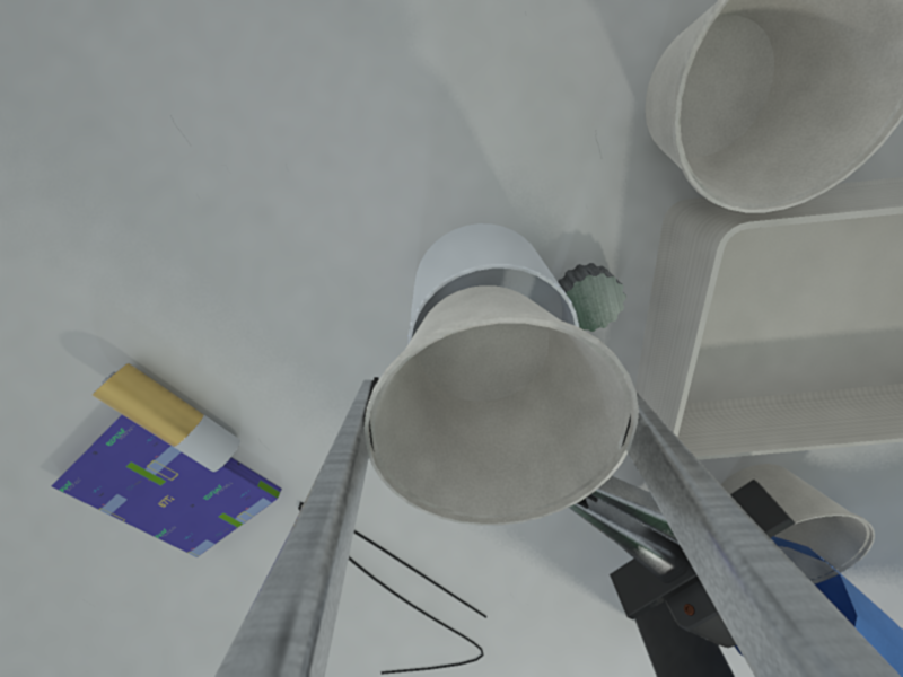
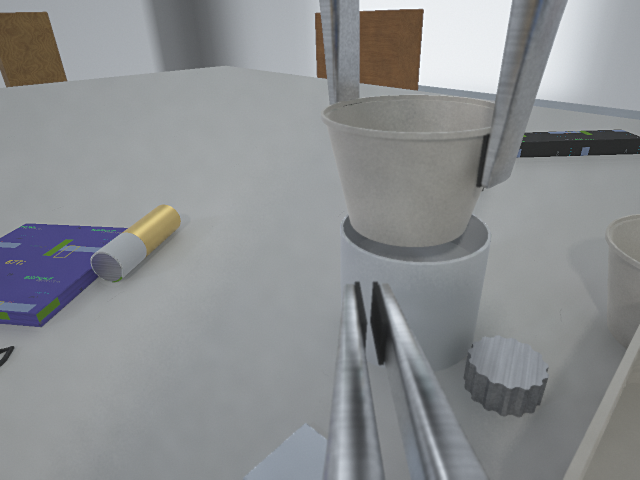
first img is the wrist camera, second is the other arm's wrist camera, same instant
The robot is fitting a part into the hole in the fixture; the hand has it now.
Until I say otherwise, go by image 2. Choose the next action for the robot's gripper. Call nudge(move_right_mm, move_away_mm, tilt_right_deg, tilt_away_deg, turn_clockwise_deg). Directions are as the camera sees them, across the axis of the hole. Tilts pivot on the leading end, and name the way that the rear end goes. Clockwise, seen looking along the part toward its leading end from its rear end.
nudge(3.0, -2.5, 0, 0, 0)
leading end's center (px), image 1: (483, 348)
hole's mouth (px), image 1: (493, 346)
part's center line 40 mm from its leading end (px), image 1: (497, 421)
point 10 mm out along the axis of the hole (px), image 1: (497, 360)
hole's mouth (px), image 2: (413, 226)
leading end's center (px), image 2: (406, 220)
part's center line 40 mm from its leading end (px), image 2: (413, 127)
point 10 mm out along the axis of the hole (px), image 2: (415, 205)
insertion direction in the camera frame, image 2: [0.03, 0.88, 0.47]
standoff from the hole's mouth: 2 mm
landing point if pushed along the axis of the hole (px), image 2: (406, 223)
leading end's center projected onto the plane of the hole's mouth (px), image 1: (483, 346)
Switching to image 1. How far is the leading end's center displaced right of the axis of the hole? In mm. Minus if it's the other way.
-4
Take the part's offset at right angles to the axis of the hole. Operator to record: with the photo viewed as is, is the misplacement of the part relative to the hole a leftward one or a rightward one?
Leftward
